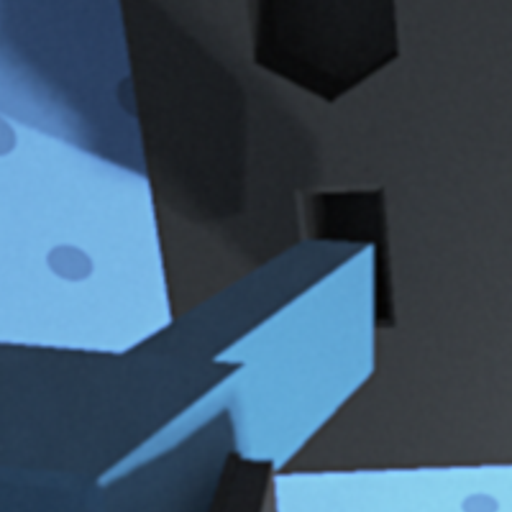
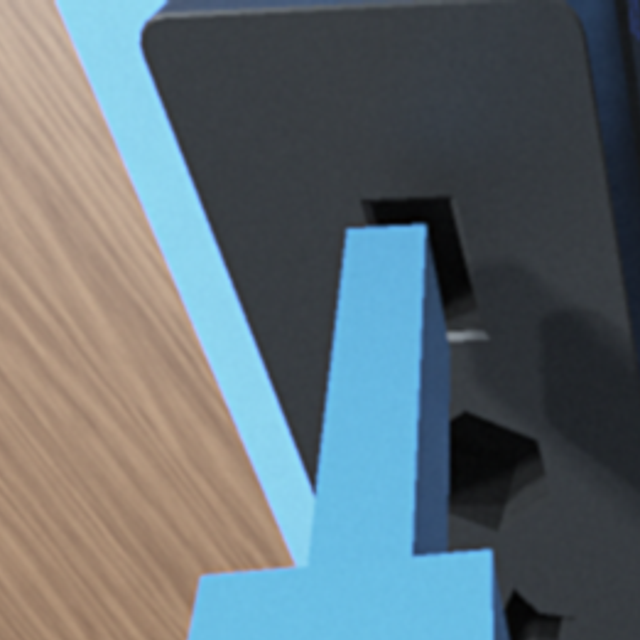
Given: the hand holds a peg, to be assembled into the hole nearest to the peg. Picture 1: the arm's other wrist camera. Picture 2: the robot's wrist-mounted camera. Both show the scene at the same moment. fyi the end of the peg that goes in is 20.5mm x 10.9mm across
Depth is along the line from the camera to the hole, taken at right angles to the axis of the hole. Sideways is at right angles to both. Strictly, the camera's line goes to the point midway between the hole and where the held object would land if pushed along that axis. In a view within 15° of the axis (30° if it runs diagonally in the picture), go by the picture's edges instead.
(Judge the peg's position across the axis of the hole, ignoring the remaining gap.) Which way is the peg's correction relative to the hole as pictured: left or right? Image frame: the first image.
Left
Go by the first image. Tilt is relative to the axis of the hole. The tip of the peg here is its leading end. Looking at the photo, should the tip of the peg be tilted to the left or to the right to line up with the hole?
To the left.
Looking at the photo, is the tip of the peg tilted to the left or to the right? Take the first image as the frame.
To the right.
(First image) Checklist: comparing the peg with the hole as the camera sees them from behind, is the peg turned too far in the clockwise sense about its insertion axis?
Yes
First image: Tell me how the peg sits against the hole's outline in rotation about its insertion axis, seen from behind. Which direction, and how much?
Clockwise, 4 degrees
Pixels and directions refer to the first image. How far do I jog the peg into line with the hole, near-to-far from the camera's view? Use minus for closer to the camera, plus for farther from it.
-3.4 mm
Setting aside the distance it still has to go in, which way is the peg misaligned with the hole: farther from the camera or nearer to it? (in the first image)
Farther
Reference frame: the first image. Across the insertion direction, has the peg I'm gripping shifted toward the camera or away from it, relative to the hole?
It has shifted away from the camera.
